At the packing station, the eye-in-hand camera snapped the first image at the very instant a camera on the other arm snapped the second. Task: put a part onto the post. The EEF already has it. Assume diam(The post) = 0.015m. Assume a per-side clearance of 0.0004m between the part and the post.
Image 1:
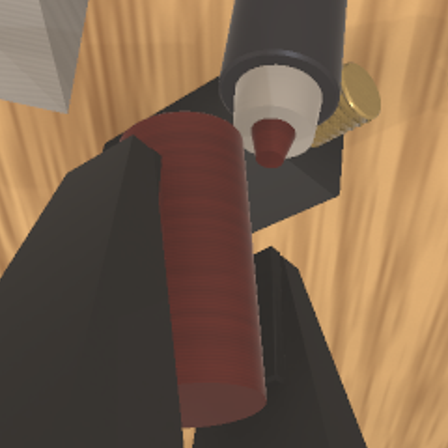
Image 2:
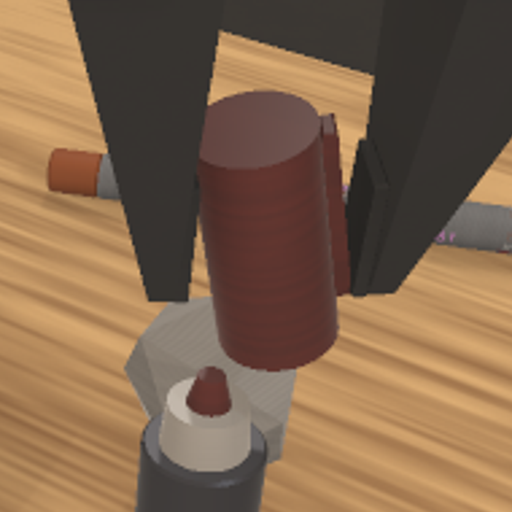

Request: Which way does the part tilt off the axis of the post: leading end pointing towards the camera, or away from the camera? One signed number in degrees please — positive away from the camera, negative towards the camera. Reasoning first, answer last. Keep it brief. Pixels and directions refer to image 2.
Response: If it were straight, the part would be seen about 55° from end-on
It's seen about 47° from end-on
Its rear end leans 55 - 47 = 8° towards the camera, so its leading end points away from the camera
=> +8
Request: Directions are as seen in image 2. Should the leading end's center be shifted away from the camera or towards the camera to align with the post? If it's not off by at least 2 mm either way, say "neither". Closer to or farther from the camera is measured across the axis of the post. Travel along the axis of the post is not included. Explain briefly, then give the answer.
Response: Image 2: leading end at (278, 331), post at (211, 375)
Image 1: leading end at (181, 145), post at (269, 159)
Let g be the gap along the axis, d the offset away from image 2's camera, and s the offset to the right in image 2
s ≈ 9.6 mm
In image 2 it looks 8.4 mm out along the axis: 0.8 g + 0.61 d - 0.01 s = 8.4
In image 1 it looks -14.0 mm across the axis (right is positive): -0.89 d - 0.46 s = -14.0
Solving: g = 2.4 mm, d = 10.8 mm
=> towards
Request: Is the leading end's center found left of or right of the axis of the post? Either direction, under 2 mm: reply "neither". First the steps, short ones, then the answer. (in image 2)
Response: Leading end at (278, 331), post at (211, 375)
Gap along the axis ≈ 2.4 mm
Pushed straight on, it lands at (276, 343)
Its miss has a component of 60.0 px right
Scale that way ≈ 6.27 px/mm
Offset = 60.0 / 6.27 = 9.6 mm
=> right
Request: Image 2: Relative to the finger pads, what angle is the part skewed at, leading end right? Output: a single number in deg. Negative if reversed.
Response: +12
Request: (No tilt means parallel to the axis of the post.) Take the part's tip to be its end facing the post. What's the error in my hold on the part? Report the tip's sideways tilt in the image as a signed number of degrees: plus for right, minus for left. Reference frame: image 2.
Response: 11°
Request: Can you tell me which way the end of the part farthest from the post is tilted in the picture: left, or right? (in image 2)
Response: Left
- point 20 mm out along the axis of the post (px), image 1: (255, 266)
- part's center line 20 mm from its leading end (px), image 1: (186, 262)
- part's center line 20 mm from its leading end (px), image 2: (266, 236)
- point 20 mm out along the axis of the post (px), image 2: (223, 271)
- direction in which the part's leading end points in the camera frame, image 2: [0.22, 0.74, 0.63]
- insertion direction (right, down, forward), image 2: [0.00, 0.82, 0.58]
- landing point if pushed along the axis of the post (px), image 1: (183, 133)
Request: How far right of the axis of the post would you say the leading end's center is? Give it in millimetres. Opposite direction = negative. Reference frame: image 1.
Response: -14.2
